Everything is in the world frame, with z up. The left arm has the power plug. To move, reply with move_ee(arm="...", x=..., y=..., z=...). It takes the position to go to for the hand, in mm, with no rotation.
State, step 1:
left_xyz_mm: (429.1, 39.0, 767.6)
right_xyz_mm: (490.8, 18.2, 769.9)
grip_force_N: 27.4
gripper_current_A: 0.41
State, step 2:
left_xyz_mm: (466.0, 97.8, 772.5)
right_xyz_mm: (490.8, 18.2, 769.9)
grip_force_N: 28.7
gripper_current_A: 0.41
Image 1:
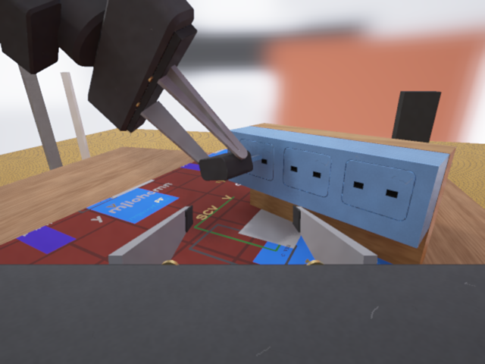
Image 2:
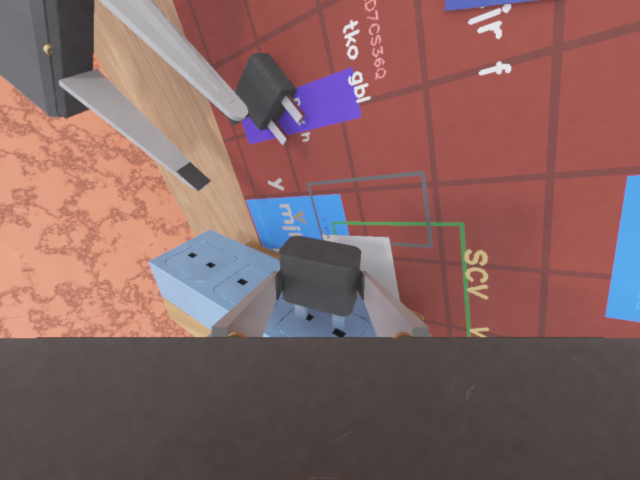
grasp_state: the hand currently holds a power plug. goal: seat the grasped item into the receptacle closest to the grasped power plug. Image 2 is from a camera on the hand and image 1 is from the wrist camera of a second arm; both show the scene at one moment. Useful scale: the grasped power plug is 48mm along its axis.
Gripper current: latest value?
0.41 A
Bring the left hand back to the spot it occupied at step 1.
move_ee(arm="left", x=429.1, y=39.0, z=767.6)
